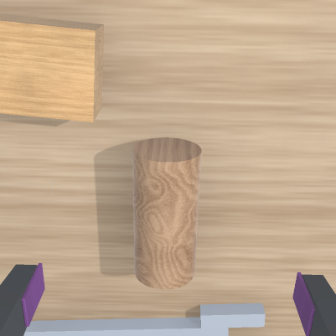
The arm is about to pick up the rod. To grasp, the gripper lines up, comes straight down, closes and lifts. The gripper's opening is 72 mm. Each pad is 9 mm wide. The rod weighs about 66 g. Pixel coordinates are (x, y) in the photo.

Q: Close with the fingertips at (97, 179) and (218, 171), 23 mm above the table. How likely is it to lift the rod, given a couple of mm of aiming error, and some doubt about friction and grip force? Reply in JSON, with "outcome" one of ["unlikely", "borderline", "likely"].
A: {"outcome": "likely"}
